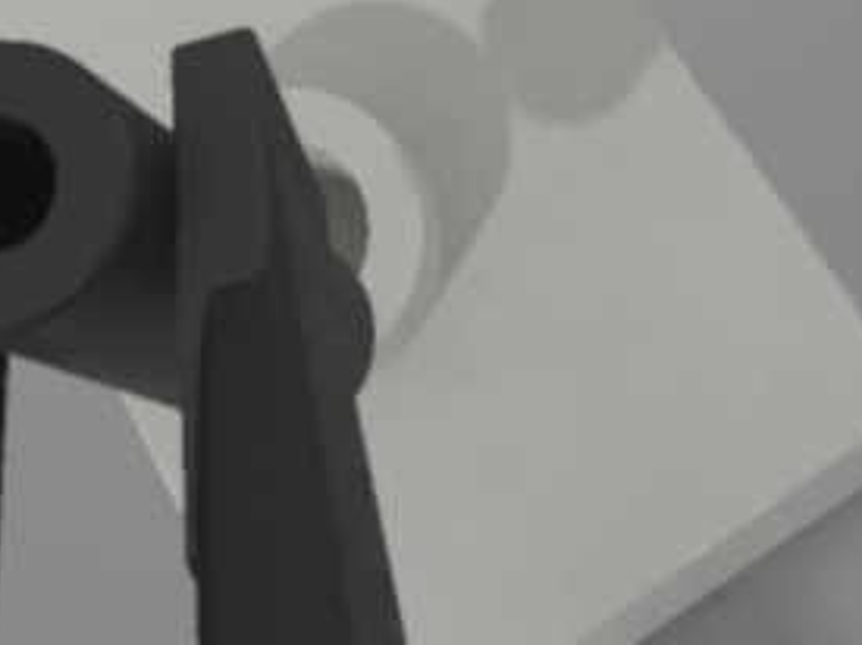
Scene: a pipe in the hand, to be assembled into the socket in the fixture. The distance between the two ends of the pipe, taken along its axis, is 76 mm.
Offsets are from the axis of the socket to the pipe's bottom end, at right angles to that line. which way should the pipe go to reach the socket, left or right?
left
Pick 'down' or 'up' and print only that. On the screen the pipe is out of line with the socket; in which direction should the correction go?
up
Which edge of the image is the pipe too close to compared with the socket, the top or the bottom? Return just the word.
bottom
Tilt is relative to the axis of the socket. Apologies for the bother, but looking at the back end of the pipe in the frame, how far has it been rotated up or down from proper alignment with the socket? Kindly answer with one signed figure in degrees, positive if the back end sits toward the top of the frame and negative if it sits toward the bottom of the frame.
-3.0°
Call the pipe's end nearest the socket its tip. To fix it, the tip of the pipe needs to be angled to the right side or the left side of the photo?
It needs to be angled to the right side.
